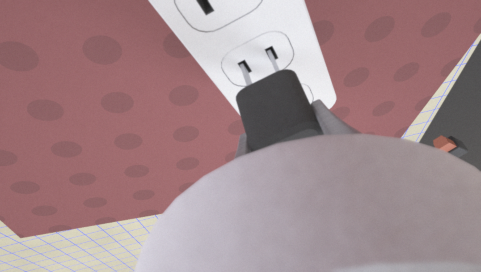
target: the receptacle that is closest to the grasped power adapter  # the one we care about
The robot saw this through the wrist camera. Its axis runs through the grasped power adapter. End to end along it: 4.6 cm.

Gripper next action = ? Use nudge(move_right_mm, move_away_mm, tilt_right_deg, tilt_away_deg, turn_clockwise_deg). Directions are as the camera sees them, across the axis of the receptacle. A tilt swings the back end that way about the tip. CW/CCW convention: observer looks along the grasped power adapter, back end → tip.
nudge(0.5, -0.1, 0, 0, 0)

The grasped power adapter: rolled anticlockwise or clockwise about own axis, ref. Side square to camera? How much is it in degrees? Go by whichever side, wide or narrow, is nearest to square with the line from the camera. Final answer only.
anticlockwise, 7°
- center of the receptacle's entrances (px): [258, 60]
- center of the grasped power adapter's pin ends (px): [257, 61]
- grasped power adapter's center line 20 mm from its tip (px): [270, 95]
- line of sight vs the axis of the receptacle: 45°
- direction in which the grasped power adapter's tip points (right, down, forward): [-0.23, -0.79, 0.57]

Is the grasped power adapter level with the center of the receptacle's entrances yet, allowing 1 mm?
yes
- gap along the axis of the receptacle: 0.1 mm
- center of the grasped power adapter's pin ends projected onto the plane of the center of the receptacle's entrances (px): [257, 61]
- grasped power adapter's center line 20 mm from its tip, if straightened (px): [270, 95]
